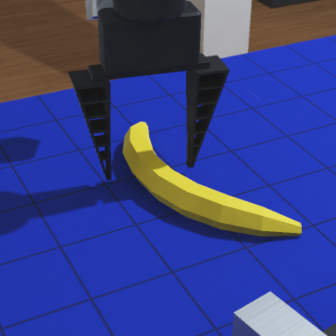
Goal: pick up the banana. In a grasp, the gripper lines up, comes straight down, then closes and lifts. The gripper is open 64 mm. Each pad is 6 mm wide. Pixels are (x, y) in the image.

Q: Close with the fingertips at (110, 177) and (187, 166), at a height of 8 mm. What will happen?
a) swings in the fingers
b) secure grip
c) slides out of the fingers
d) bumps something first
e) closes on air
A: b
